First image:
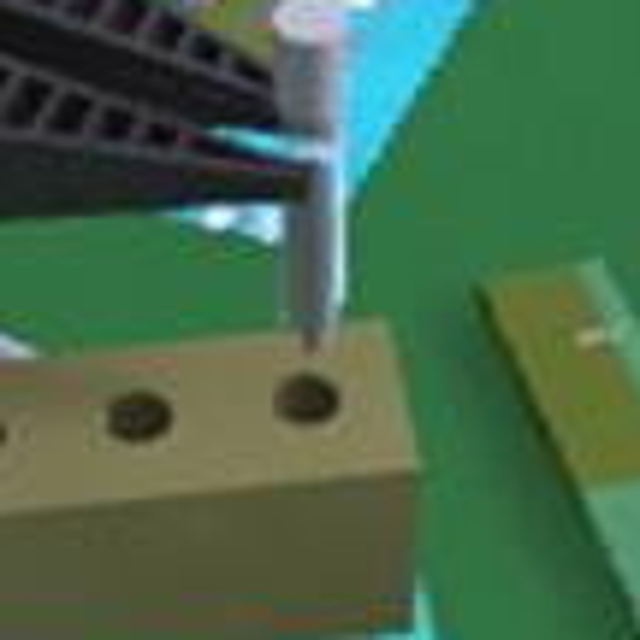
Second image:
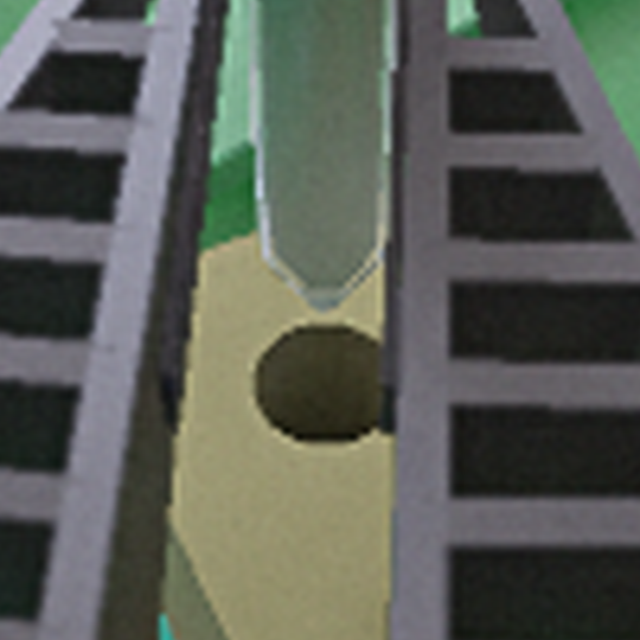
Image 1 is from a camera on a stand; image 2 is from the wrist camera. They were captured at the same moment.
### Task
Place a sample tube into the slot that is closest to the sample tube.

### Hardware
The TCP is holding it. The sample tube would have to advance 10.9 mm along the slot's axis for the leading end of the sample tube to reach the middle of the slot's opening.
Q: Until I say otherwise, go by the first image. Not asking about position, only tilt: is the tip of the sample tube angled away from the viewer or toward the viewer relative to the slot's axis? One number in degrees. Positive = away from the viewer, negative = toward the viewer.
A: -0.1
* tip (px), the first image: (310, 352)
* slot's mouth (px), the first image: (305, 399)
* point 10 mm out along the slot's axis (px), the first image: (305, 355)
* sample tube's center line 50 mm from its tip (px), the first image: (310, 114)
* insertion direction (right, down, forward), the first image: [0.04, 0.69, 0.72]
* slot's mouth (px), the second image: (325, 383)
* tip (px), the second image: (324, 299)
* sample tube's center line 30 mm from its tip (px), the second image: (321, 30)
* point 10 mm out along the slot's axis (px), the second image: (325, 315)
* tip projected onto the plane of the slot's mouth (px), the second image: (325, 374)
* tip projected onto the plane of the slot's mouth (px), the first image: (310, 400)
